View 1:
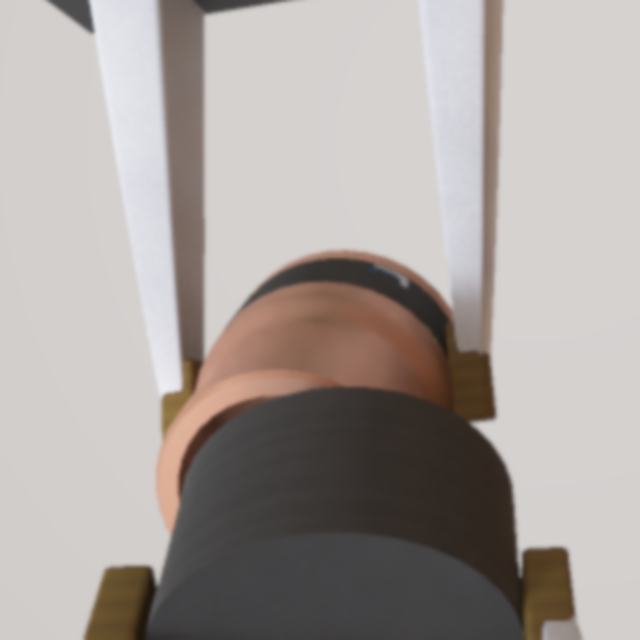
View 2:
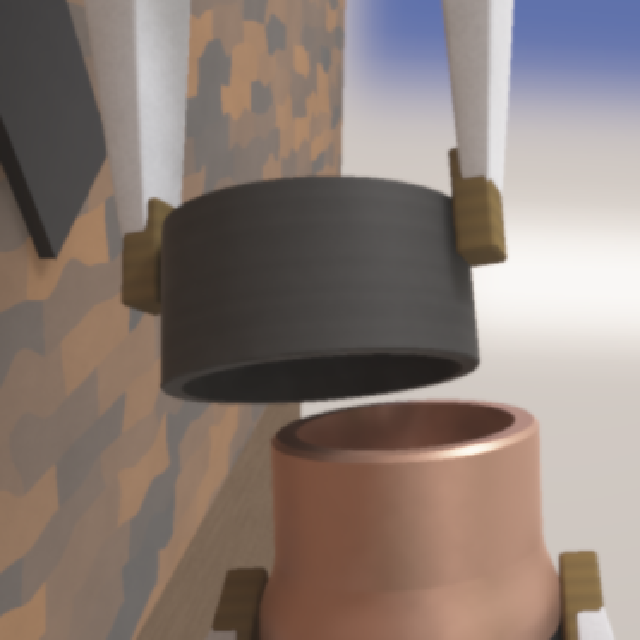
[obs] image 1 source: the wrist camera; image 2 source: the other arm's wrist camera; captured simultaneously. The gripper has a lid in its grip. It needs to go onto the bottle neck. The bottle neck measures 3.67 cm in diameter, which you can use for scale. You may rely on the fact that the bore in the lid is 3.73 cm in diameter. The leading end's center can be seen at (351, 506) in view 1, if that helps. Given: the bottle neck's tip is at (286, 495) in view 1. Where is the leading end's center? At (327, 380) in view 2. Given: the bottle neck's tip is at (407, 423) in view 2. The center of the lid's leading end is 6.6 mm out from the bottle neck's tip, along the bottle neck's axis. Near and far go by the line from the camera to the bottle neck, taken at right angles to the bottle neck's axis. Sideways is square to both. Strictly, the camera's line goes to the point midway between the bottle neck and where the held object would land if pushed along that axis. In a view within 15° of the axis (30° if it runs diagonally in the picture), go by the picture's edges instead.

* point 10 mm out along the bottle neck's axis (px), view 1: (265, 539)
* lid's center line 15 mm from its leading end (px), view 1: (342, 607)
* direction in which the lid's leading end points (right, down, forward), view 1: [-0.07, -0.51, 0.86]
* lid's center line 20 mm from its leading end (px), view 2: (321, 241)
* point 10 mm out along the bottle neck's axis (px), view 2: (405, 351)
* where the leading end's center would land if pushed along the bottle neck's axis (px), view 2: (328, 428)
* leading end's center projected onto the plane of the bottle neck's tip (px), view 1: (361, 479)
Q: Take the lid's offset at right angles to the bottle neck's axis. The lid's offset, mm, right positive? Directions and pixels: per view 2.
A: -10.7 mm
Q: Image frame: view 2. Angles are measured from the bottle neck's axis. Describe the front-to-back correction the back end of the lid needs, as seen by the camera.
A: Leaning toward the camera
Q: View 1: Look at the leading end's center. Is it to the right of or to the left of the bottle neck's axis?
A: right
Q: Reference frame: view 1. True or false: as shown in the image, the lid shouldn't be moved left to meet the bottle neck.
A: False
